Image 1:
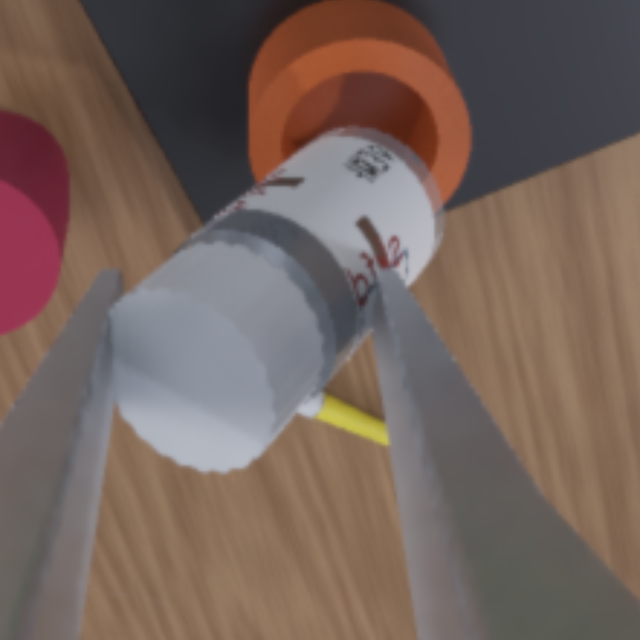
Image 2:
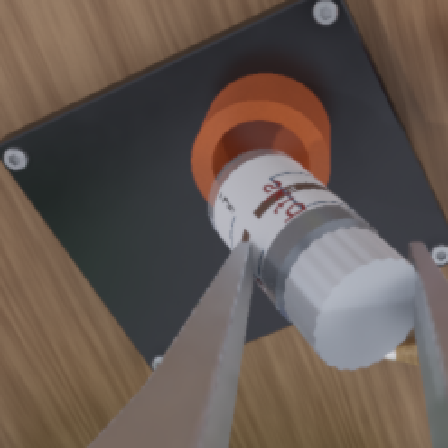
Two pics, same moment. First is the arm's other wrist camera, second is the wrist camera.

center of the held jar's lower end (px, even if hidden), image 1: (371, 199)
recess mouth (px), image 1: (359, 144)
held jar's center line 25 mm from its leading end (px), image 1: (294, 274)
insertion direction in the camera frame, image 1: [0.00, -0.40, 0.92]
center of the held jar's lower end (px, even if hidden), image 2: (253, 193)
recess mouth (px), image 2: (261, 165)
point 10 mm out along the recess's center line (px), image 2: (257, 182)
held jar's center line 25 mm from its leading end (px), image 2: (301, 243)
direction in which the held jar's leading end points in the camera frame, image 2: [-0.49, -0.37, 0.79]
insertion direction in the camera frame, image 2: [0.00, -0.40, 0.92]
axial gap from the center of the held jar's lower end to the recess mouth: 17.4 mm
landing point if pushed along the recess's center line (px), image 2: (260, 162)
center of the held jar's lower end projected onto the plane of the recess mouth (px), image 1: (360, 150)
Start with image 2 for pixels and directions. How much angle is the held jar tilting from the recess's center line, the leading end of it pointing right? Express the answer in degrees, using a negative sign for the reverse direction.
-29
